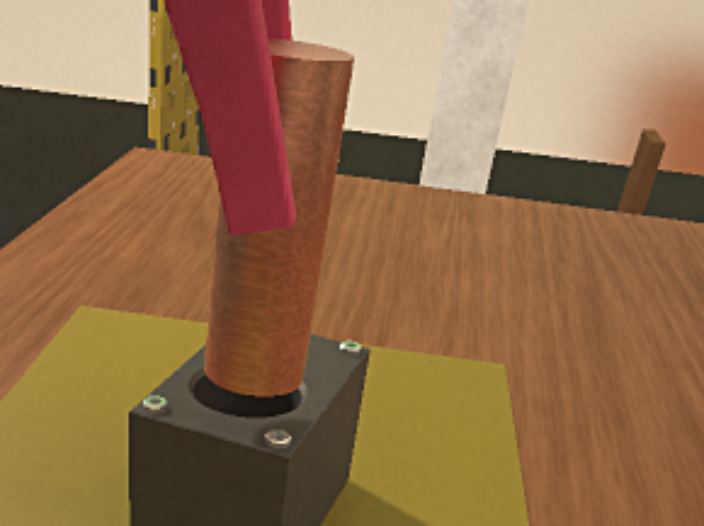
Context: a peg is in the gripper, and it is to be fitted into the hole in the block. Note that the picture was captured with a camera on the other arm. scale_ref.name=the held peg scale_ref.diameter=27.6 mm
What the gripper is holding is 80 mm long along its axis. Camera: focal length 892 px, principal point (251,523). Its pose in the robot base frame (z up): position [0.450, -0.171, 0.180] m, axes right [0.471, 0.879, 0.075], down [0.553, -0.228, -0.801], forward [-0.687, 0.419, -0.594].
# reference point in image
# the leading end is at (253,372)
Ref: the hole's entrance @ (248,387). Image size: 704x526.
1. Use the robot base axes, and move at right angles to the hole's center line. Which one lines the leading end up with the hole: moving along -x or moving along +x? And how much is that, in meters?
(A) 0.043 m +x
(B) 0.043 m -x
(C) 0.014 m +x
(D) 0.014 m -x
D
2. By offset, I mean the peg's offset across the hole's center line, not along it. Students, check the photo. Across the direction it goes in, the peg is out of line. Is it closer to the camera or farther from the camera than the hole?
Closer
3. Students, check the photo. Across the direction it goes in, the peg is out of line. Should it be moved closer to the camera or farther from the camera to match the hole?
Farther
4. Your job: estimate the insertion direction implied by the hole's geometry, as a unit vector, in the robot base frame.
[0.00, 0.00, -1.00]
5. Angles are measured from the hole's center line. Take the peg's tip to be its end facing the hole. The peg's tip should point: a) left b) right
b
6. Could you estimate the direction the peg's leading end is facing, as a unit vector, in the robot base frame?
[0.00, -0.04, -1.00]
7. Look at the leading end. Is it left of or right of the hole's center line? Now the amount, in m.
Right, 0.001 m
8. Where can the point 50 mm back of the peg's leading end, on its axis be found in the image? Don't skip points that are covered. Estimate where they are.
(276,187)
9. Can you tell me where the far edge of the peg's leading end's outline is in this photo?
(255,351)
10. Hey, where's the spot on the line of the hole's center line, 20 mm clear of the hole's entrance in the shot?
(253,325)
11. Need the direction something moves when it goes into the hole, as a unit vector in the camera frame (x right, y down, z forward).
[-0.08, 0.80, 0.59]
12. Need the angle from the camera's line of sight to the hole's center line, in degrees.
62°
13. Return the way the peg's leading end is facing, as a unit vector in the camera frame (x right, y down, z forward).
[-0.11, 0.81, 0.58]
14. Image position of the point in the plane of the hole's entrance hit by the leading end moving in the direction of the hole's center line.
(250,414)
